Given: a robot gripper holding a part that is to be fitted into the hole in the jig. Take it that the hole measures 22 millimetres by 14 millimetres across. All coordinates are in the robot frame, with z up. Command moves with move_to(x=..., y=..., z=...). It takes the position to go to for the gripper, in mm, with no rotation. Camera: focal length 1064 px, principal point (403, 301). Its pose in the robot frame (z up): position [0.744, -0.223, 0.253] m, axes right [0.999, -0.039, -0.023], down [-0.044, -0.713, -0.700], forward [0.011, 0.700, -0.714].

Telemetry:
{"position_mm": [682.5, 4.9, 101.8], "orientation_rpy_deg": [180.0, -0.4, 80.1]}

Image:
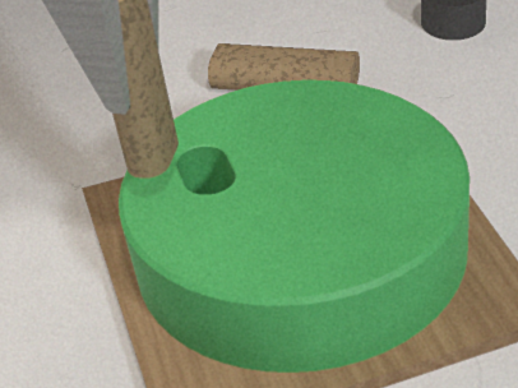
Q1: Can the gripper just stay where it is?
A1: move_to(x=682.5, y=4.9, z=101.8)
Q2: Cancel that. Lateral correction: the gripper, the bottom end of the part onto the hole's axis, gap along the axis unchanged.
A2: move_to(x=694.5, y=10.5, z=101.8)
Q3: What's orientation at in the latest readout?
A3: [180.0, -0.4, 80.1]
